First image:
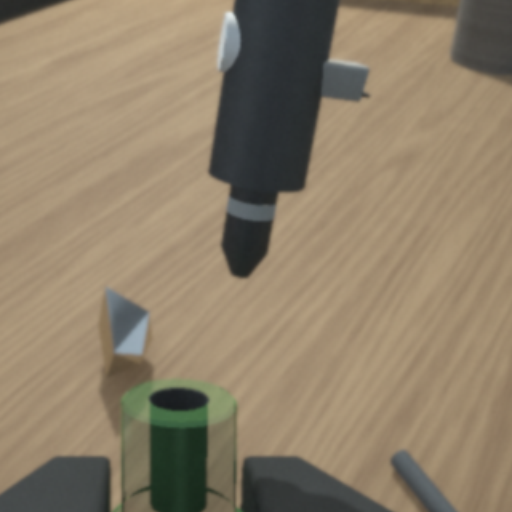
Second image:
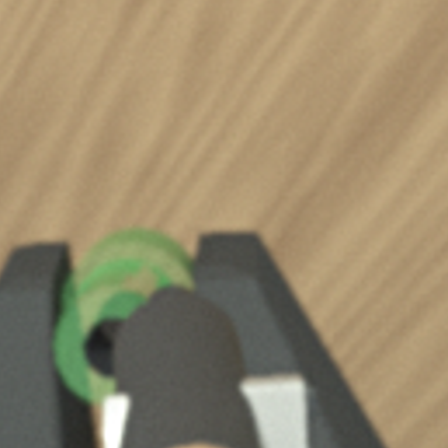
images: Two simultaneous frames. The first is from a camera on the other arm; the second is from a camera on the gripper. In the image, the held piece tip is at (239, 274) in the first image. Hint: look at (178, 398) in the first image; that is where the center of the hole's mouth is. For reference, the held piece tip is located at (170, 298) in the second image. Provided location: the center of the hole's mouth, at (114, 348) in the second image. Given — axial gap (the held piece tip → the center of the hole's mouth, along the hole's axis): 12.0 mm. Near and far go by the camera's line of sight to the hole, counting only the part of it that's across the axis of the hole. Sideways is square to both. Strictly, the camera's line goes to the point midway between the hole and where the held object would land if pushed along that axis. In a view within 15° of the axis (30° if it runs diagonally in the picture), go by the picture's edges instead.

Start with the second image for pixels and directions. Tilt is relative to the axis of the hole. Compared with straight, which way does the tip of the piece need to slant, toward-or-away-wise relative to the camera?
Away from the camera
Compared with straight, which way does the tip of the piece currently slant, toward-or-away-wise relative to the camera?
Toward the camera
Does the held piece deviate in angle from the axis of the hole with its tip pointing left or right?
left
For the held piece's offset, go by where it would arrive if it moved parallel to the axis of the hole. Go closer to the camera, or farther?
Farther.
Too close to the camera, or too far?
Too close.
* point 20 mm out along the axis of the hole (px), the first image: (179, 216)
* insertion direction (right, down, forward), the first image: [0.00, 1.00, 0.09]
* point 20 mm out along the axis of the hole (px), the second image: (86, 412)
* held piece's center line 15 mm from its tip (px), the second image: (179, 368)
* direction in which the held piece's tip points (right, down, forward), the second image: [-0.05, -0.20, 0.98]
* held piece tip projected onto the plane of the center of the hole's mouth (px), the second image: (181, 269)
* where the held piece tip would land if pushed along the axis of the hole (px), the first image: (238, 372)
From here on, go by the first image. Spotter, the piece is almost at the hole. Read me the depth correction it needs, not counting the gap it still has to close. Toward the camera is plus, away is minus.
+9 mm
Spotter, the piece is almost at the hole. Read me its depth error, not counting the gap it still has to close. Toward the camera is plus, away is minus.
-9 mm
